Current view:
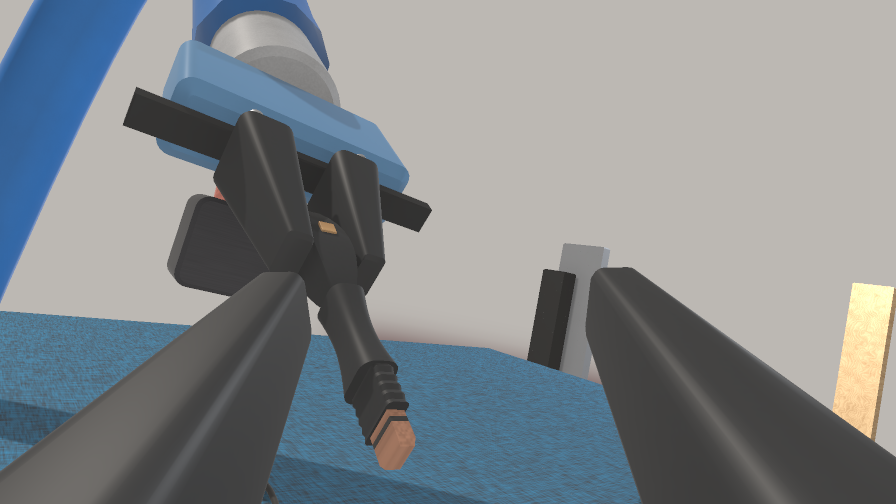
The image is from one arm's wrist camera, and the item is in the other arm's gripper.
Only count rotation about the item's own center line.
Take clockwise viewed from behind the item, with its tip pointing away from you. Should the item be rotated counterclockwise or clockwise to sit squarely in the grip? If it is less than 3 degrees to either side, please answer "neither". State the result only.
counterclockwise
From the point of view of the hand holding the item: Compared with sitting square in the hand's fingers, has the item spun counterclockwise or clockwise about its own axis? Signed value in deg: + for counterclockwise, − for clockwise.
-5
